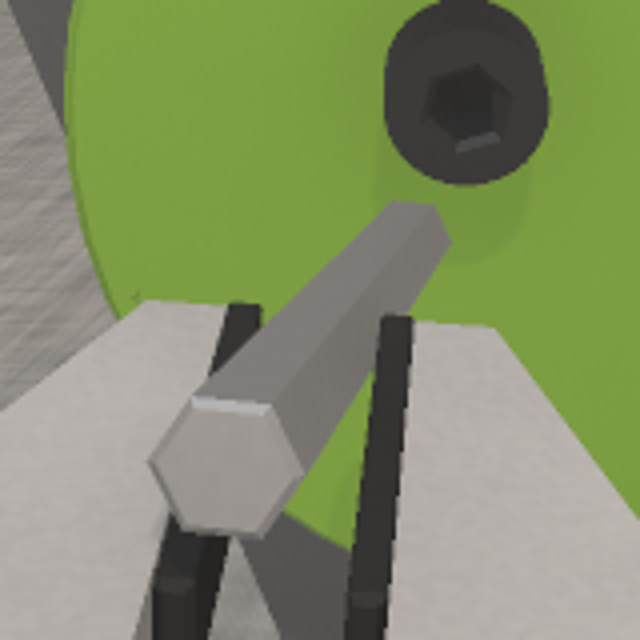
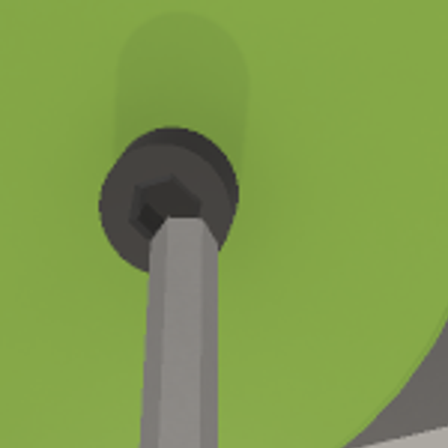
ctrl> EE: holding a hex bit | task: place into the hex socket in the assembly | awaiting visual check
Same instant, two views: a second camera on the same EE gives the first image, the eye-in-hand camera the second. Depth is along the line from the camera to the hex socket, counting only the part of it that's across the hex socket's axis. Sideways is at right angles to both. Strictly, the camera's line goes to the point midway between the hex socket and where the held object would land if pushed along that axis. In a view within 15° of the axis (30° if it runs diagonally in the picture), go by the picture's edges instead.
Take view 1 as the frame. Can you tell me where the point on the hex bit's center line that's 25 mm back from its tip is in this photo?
[373, 284]
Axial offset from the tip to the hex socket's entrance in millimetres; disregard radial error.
20.3 mm
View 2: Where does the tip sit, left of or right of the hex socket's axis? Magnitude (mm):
3.0 mm right
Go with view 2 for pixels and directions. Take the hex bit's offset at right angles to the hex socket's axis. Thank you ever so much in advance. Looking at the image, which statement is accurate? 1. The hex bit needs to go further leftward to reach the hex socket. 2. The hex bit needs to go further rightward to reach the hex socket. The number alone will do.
1
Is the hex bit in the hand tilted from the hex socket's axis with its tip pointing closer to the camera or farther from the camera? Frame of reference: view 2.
closer
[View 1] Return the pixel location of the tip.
[411, 237]
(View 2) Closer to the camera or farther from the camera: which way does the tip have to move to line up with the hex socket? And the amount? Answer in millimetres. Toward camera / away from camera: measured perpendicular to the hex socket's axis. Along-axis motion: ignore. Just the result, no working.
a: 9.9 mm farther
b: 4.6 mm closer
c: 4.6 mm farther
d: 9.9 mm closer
c
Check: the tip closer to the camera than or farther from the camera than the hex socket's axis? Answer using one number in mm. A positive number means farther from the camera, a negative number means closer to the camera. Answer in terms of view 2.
-4.6
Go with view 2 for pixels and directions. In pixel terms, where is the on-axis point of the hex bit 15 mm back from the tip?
[182, 338]
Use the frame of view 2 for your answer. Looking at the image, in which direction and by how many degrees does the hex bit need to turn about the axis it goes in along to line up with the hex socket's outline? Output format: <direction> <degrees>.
counterclockwise 21
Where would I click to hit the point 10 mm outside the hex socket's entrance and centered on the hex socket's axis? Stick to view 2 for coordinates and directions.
[151, 237]
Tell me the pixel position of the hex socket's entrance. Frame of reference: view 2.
[164, 211]
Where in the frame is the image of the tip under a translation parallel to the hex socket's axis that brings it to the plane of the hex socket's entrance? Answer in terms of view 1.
[410, 138]
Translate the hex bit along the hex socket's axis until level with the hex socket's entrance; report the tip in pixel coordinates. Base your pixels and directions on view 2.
[209, 188]
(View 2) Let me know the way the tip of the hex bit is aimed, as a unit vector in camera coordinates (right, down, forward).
[-0.05, -0.73, 0.68]
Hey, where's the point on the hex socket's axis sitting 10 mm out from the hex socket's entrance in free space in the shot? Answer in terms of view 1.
[470, 154]
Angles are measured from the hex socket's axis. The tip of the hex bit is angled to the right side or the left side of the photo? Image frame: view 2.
It is angled to the left side.
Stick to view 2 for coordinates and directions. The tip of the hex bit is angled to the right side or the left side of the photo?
It is angled to the left side.
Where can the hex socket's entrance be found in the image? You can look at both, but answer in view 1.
[466, 109]
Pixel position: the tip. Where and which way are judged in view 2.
[184, 241]
